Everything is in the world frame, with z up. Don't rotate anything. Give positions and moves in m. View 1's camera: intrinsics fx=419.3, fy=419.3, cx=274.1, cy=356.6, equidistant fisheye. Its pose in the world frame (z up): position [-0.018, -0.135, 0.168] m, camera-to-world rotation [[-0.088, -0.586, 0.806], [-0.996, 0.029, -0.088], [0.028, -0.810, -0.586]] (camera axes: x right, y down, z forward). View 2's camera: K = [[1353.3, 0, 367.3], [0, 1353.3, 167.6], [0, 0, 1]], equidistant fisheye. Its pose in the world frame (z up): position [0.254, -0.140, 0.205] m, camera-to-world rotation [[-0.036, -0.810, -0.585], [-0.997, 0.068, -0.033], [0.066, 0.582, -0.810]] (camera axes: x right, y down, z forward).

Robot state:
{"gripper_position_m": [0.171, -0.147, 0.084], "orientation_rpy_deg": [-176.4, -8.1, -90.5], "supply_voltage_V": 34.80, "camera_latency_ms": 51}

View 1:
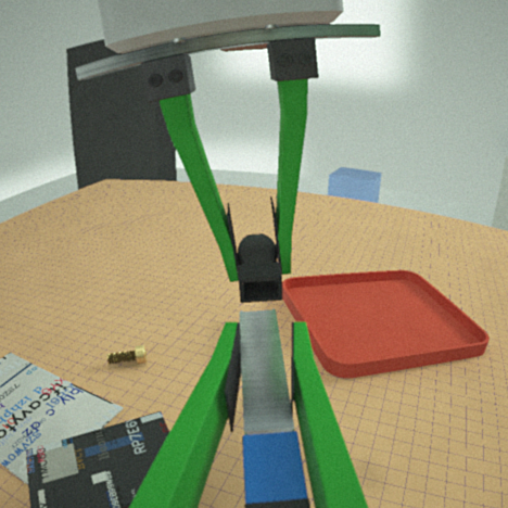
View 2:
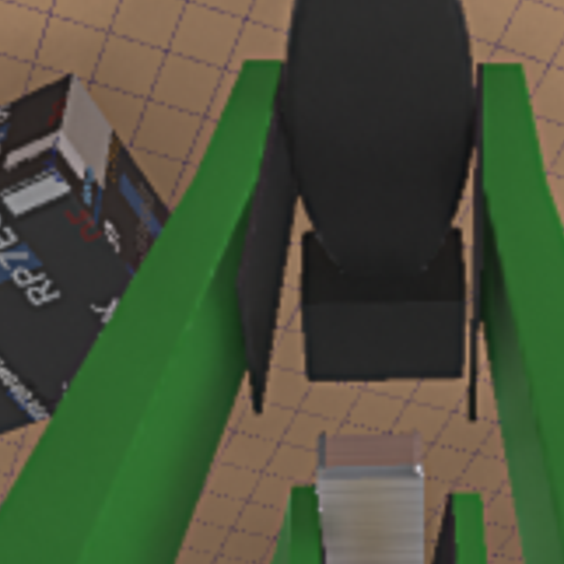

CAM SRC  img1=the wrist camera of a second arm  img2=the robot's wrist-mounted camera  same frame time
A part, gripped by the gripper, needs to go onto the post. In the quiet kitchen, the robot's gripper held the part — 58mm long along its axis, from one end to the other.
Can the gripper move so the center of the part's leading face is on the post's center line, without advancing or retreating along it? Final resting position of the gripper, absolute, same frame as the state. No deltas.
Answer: [0.171, -0.145, 0.084]
